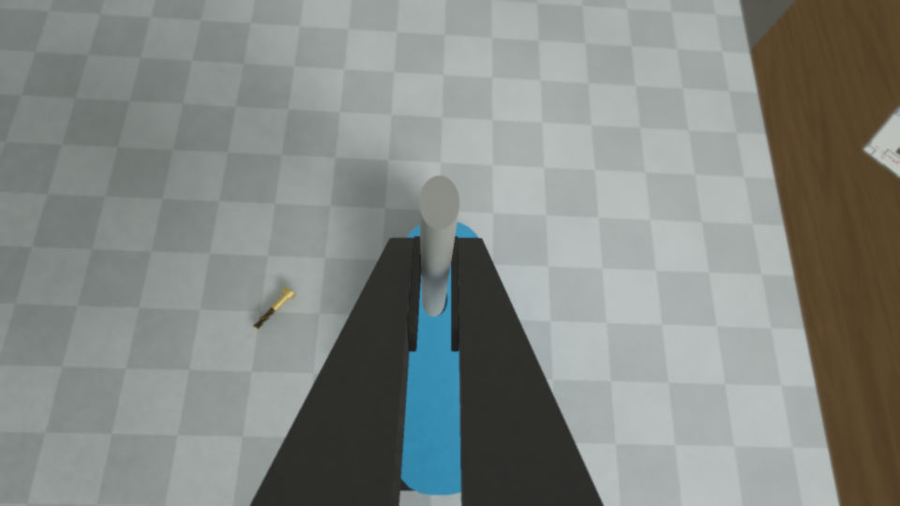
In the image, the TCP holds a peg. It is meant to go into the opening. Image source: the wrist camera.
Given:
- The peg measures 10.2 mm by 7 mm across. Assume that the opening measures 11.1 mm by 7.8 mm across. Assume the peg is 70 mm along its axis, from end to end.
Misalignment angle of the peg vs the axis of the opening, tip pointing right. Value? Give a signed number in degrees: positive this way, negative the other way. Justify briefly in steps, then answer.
Tip at (433, 299)
50 mm back along its center line: (436, 242)
If it were straight, that would be at (440, 246)
The difference has a component of 3.7 px left
At about 4.74 px/mm, that's 3.7 / 4.74 = 0.8 mm
Its top leans asin(0.8 / 50) = 1° that way, so its tip points right
Final answer: 1
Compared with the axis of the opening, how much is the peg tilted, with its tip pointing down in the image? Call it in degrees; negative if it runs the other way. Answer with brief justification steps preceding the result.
Tip at (433, 299)
50 mm back along its center line: (436, 242)
If it were straight, that would be at (440, 246)
The difference has a component of 3.6 px up in the image
At about 4.48 px/mm, that's 3.6 / 4.48 = 0.8 mm
Its top leans asin(0.8 / 50) = 1° that way, so its tip points down in the image
Final answer: 1
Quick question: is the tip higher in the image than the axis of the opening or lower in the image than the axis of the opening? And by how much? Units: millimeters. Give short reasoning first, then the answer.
Tip at (433, 299), opening at (435, 298)
Gap along the axis ≈ 18.4 mm
Pushed straight in, it lands at (431, 312)
Its miss has a component of 13.3 px down in the image
Scale that way ≈ 2.9 px/mm
Offset = 13.3 / 2.9 = 4.6 mm
Final answer: 4.6 mm lower
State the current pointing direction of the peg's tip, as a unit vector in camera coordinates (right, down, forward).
[-0.05, 0.33, 0.94]
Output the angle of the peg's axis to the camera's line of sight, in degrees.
14
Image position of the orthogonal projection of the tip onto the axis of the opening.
(437, 285)
